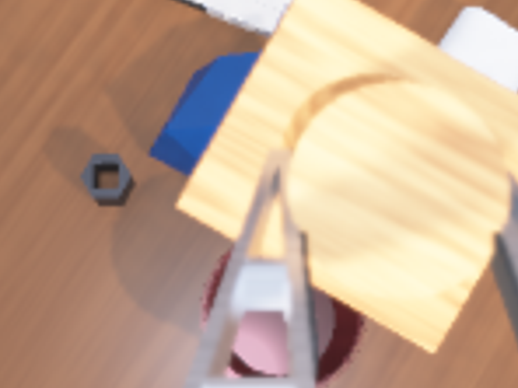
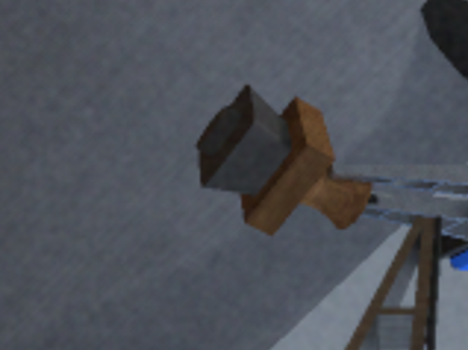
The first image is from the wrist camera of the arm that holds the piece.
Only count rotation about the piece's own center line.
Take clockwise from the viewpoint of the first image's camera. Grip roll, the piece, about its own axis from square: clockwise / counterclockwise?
Clockwise
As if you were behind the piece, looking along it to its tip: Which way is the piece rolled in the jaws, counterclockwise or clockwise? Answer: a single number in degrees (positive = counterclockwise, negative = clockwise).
-30
